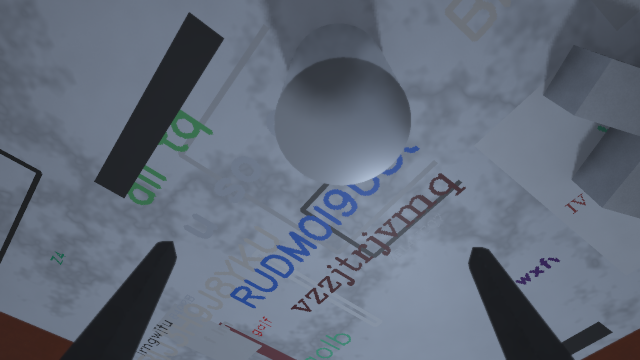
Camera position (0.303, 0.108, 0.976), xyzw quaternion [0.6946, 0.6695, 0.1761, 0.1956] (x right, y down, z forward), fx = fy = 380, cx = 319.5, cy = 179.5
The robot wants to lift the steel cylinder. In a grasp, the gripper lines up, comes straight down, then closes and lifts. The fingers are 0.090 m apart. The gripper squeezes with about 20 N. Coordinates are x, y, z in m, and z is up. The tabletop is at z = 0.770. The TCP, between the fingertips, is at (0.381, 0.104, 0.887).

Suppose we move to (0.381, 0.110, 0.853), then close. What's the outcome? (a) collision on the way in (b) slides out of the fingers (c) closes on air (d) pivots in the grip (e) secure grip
c

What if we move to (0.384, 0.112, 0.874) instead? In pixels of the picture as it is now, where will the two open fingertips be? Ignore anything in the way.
(214, 230) and (481, 235)

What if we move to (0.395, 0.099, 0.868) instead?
(189, 245) and (434, 250)

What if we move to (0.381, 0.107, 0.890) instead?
(180, 255) and (481, 261)

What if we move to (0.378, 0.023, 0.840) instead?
(20, 173) and (235, 177)
